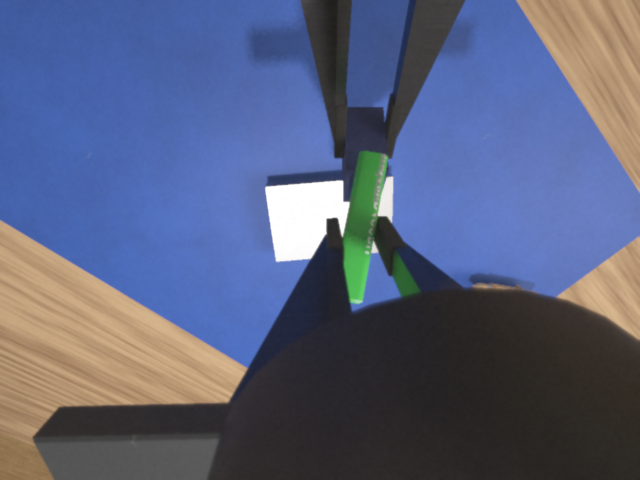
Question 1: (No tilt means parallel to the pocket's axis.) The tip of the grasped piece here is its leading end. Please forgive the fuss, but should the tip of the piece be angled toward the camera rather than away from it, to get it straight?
No
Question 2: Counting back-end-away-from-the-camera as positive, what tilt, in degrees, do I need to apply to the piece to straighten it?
-9 degrees
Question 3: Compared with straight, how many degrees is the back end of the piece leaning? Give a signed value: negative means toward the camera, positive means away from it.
+9°
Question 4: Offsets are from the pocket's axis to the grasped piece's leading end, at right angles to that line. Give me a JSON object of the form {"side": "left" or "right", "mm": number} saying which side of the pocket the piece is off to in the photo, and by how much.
{"side": "right", "mm": 4.3}
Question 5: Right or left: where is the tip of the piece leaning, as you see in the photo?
right
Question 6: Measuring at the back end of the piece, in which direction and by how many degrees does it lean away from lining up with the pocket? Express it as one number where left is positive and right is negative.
+12°
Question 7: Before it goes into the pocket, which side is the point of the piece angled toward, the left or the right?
It's angled toward the right.
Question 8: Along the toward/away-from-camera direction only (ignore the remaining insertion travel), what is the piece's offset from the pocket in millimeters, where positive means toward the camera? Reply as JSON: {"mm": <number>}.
{"mm": 27.3}
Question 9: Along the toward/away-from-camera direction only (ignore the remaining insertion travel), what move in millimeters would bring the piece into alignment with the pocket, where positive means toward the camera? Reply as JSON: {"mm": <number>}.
{"mm": -27.3}
